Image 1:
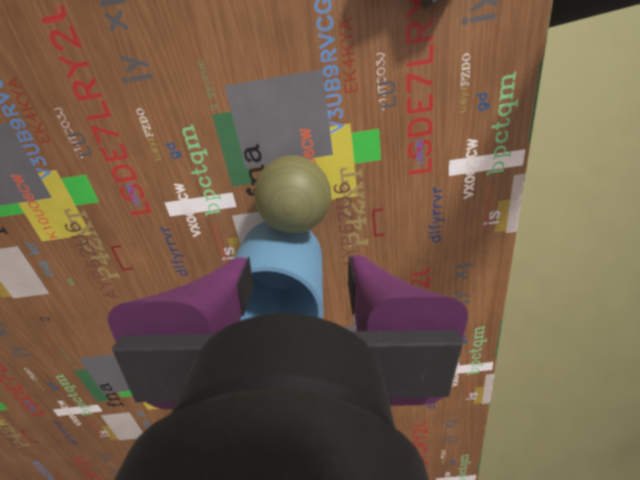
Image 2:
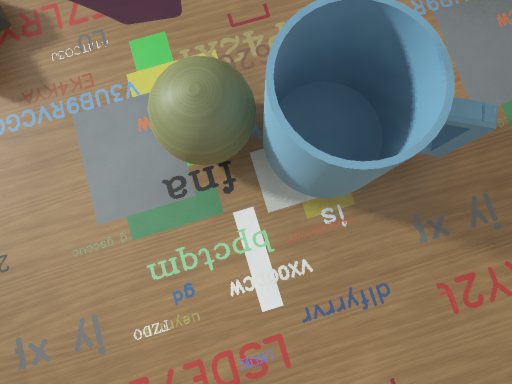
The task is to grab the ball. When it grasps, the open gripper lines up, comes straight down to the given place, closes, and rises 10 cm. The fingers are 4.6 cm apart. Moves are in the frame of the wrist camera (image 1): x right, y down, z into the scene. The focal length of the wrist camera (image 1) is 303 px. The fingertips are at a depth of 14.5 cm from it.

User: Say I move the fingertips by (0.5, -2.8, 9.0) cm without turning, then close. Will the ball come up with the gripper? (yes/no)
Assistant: no

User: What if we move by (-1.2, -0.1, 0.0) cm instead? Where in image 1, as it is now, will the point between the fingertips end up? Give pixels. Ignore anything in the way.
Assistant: (273, 268)

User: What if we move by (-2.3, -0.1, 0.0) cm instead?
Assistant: (251, 268)

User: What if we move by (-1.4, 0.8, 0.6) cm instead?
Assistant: (271, 285)

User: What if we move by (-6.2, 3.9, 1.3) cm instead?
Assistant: (182, 343)

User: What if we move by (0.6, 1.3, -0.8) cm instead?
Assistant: (311, 302)

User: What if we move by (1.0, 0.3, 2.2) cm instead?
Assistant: (321, 271)

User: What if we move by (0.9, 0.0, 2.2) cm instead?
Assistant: (319, 266)
